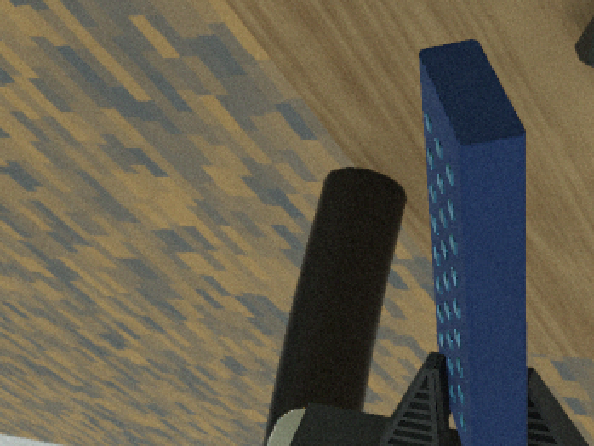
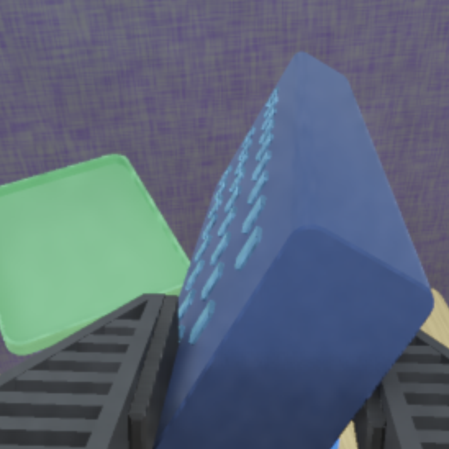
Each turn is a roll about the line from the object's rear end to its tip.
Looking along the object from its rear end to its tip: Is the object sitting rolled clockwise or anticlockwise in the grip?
Clockwise
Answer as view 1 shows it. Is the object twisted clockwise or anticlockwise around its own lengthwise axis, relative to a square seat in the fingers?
Anticlockwise
